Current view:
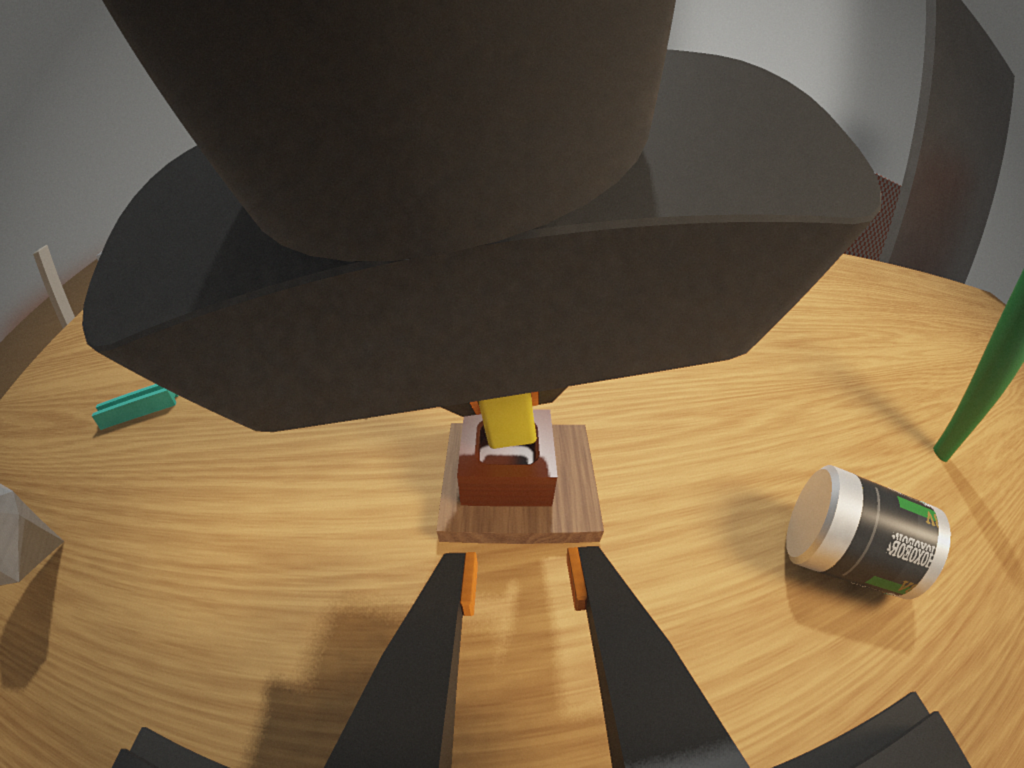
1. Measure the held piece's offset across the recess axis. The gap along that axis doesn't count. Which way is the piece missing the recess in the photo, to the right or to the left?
It's missing it to the right.

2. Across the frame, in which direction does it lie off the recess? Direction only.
right

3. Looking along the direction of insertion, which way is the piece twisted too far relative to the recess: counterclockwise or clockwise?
counterclockwise

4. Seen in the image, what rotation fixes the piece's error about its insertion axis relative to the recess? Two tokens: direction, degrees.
clockwise 5

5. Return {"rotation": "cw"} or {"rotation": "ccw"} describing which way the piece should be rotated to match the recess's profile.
{"rotation": "cw"}

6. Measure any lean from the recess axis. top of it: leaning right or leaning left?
left

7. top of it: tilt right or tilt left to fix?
right

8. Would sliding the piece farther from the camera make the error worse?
Yes

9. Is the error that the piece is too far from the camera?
Yes
